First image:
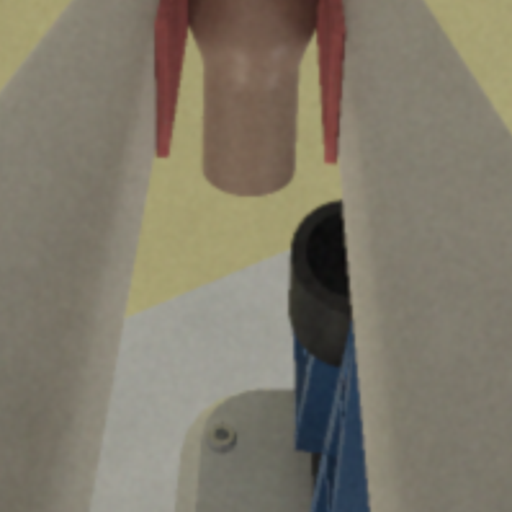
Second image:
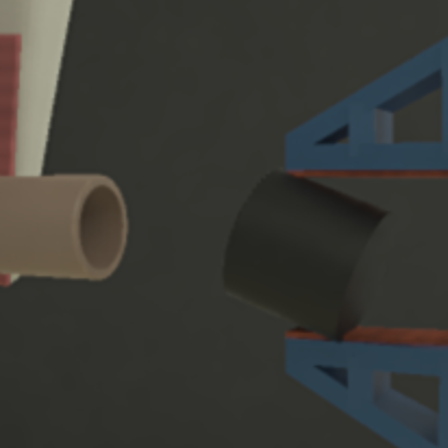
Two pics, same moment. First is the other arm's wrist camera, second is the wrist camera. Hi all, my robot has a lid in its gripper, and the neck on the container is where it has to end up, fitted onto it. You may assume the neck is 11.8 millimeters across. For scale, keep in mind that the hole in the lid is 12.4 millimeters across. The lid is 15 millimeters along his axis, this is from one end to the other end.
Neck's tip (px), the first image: (248, 169)
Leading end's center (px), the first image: (353, 253)
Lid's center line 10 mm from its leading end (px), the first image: (348, 292)
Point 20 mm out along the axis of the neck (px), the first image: (245, 297)
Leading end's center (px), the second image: (255, 231)
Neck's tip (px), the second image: (102, 227)
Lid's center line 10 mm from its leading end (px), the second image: (329, 262)
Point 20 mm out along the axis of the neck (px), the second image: (266, 231)
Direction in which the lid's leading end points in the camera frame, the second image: [-0.87, -0.35, 0.35]
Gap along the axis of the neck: 12.9 mm
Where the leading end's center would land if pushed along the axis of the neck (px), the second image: (160, 229)
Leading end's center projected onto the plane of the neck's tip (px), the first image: (358, 168)

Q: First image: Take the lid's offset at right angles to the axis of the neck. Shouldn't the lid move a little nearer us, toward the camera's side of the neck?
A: Yes

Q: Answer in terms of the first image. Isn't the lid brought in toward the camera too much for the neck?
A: No

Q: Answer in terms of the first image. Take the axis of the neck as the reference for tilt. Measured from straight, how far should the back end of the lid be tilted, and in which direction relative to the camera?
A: 20°, toward the camera
